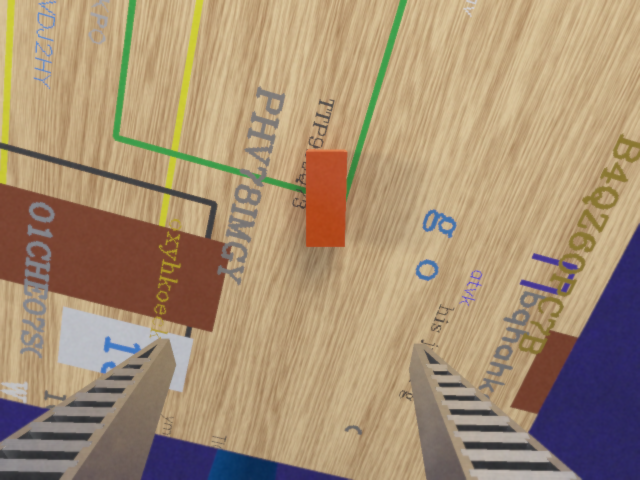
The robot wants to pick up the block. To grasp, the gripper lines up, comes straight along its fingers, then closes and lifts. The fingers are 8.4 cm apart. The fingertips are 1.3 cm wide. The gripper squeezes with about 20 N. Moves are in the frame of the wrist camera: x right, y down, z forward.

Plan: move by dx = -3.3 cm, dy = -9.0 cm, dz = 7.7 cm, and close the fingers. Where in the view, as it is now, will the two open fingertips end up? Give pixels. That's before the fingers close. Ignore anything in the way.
(166, 149) and (318, 152)

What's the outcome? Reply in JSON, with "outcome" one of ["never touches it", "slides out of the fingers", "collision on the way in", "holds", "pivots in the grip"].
{"outcome": "collision on the way in"}

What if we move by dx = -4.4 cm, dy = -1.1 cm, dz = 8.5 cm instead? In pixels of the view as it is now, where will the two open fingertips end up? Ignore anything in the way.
(154, 289) and (300, 292)

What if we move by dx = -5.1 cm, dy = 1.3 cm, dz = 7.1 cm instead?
(129, 338) and (285, 341)

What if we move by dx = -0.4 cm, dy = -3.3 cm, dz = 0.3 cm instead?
(166, 257) and (399, 262)

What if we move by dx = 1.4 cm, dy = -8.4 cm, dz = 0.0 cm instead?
(211, 114) and (449, 118)
